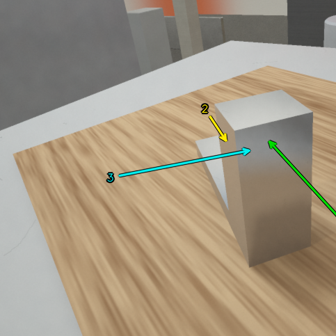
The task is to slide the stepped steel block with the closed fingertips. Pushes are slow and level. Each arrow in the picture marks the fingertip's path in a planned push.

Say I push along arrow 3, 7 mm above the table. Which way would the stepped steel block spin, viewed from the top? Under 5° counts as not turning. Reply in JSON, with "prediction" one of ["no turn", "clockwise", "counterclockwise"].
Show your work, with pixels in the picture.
The push goes from (119, 175) to (249, 150).
In the picture, it goes mostly right.
The center of mass is at (252, 176). Projected to the push's height, it's at (255, 204).
The push's line passes above the center of mass.
Pushing right, above the center of mass, turns it clockwise.
Answer: {"prediction": "clockwise"}
